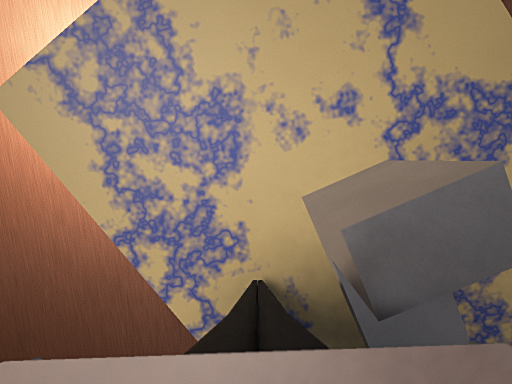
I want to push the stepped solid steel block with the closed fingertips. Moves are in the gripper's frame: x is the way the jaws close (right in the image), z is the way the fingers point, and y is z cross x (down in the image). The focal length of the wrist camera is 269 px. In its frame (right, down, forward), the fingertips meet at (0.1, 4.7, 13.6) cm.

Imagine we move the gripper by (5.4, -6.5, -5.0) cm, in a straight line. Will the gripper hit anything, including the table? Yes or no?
Yes

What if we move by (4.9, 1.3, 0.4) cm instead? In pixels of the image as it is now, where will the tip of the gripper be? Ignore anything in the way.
(352, 301)
